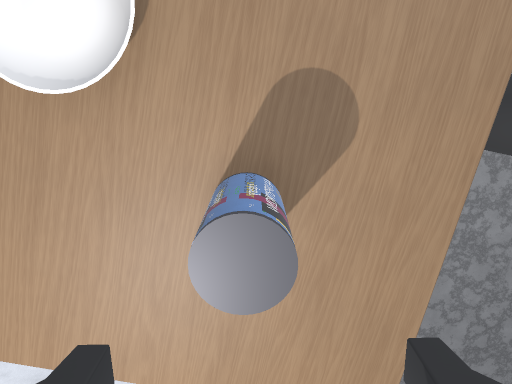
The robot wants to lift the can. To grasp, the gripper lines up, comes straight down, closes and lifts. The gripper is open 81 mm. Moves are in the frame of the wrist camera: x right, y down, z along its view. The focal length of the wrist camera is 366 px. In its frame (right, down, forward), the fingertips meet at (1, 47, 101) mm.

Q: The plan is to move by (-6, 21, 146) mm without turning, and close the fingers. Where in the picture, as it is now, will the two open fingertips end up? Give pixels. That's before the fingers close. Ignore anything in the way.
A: (188, 294) and (308, 291)

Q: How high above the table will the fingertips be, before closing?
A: 100 mm

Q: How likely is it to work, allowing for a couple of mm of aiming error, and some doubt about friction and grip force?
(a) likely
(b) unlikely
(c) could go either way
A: b

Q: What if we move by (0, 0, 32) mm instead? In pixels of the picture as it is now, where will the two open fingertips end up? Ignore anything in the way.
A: (146, 324) and (369, 320)

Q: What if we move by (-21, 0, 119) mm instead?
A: (155, 272) and (290, 269)
